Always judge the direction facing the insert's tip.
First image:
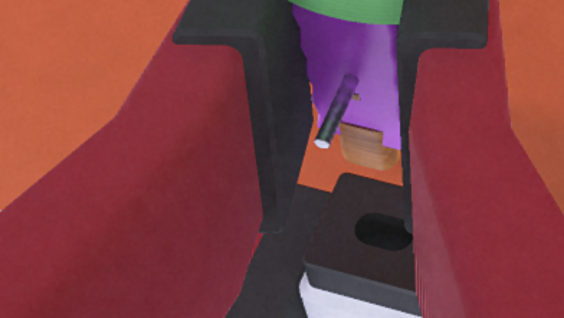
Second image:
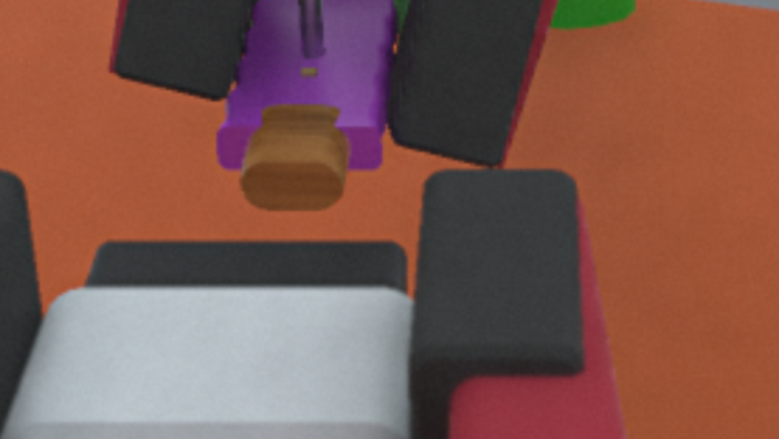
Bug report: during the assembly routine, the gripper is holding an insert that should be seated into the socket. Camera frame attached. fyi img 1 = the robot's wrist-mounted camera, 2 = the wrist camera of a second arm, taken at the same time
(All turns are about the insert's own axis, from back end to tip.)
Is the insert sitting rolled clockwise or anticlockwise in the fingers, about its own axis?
anticlockwise
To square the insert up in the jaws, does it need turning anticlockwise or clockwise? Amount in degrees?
clockwise, 15°
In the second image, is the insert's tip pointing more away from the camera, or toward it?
toward
